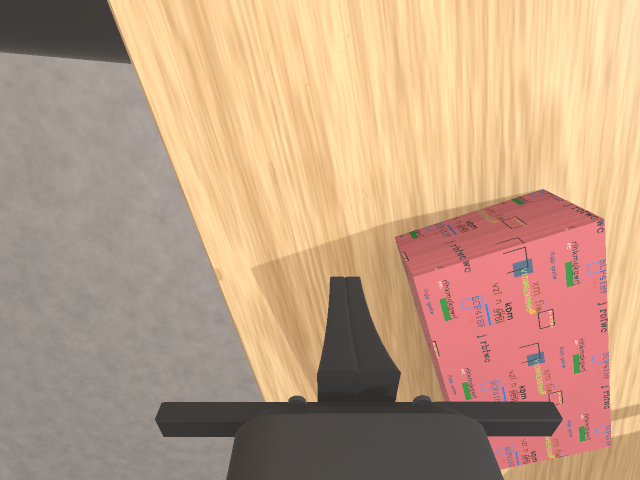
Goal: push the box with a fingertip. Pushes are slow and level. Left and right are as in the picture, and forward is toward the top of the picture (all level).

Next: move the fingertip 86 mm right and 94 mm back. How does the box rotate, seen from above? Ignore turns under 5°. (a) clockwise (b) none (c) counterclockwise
c

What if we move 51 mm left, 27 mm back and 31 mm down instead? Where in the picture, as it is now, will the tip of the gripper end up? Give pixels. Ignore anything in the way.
(248, 294)

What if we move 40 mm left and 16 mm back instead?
(258, 311)

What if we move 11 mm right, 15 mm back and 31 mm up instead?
(378, 359)
